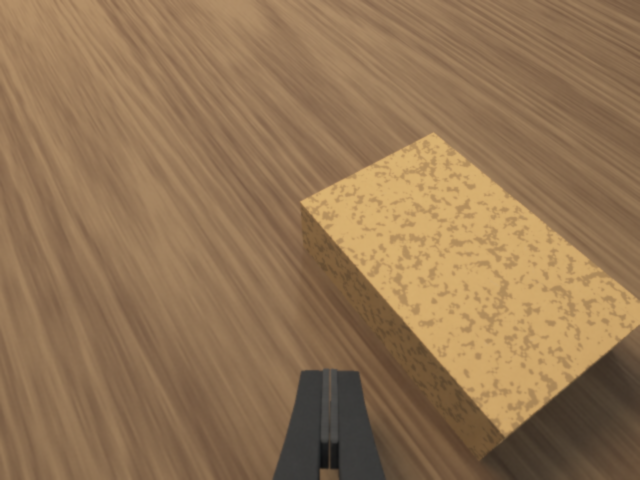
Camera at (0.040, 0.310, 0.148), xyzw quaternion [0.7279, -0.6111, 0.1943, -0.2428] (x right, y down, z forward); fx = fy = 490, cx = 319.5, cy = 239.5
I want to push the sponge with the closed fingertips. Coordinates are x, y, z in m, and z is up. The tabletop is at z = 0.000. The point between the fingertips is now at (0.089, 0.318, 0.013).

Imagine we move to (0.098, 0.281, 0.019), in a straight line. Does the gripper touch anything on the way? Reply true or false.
true
